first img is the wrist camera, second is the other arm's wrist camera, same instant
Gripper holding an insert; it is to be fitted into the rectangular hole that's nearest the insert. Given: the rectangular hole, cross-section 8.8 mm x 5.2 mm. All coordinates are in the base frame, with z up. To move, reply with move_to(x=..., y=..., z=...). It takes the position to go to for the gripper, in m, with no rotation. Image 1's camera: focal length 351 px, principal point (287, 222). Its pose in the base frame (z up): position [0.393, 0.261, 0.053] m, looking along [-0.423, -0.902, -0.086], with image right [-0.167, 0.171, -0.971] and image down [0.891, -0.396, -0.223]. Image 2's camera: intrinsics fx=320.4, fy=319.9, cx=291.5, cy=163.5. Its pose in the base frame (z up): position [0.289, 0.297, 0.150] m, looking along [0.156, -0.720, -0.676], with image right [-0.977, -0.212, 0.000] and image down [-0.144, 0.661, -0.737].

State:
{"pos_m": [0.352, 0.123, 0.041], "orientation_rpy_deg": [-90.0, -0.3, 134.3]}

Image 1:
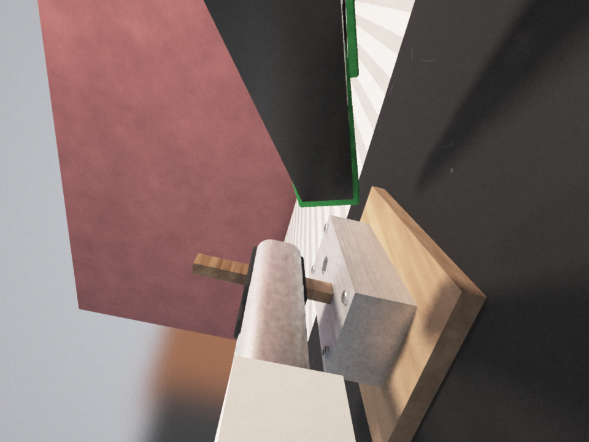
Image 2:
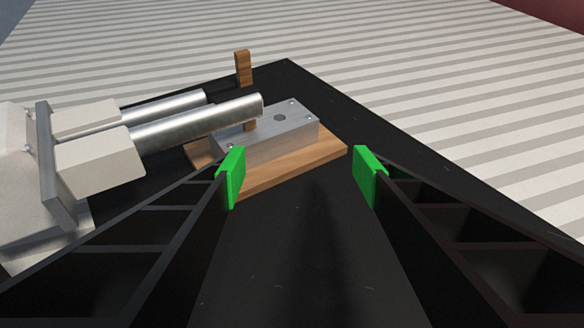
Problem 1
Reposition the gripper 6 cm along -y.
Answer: move_to(x=0.352, y=0.063, z=0.041)

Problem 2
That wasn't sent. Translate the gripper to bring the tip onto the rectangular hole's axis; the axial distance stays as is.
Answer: move_to(x=0.352, y=0.123, z=0.041)
